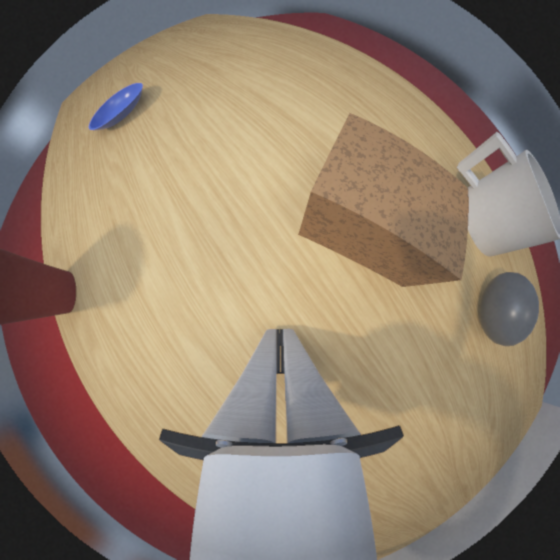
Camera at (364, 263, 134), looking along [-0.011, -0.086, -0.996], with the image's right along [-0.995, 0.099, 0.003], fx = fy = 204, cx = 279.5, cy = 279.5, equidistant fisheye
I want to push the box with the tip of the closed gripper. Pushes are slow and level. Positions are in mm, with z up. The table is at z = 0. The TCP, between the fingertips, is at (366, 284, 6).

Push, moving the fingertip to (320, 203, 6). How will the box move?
It slides, and turns clockwise by about 30° (seen from above).
